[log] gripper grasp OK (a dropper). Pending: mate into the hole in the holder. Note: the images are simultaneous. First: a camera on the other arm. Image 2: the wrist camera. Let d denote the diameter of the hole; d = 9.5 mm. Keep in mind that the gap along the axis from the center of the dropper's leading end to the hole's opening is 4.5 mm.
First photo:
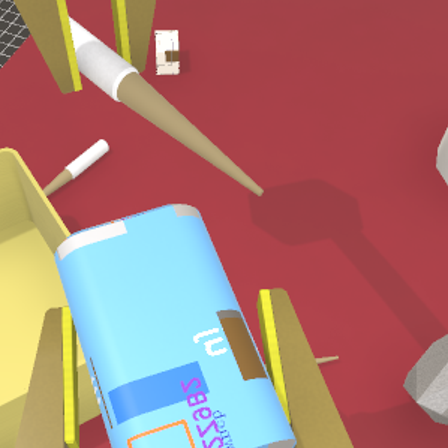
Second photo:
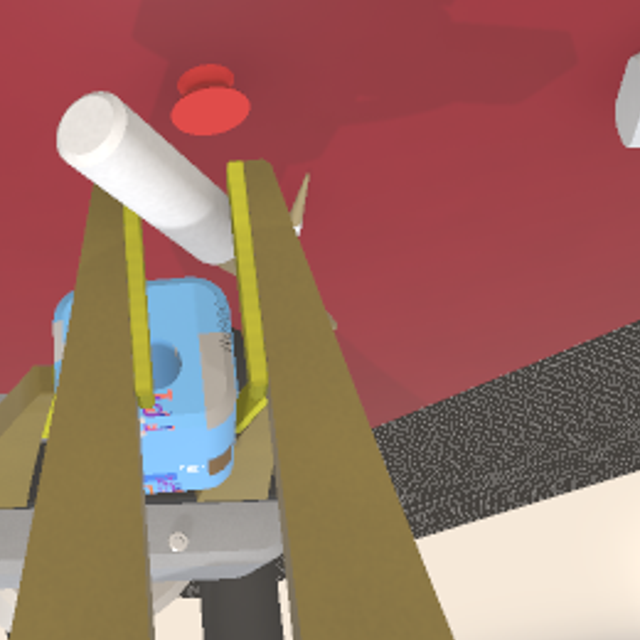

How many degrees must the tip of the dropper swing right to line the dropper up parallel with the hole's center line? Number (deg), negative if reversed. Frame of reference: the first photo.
-24
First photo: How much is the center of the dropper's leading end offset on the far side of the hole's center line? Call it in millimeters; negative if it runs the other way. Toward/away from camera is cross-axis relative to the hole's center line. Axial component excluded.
+10.2
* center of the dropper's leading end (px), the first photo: (261, 193)
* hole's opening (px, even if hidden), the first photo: (135, 241)
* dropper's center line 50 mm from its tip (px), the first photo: (115, 76)
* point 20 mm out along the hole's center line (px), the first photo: (109, 171)
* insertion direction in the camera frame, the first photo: [0.30, 0.87, -0.38]
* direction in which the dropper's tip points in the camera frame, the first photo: [0.68, 0.67, -0.31]
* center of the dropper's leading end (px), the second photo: (333, 325)
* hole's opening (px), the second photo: (154, 363)
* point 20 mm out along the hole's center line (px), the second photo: (147, 323)
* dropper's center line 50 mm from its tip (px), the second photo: (206, 222)
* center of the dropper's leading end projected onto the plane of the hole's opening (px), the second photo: (330, 334)
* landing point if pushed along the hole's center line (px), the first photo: (268, 208)
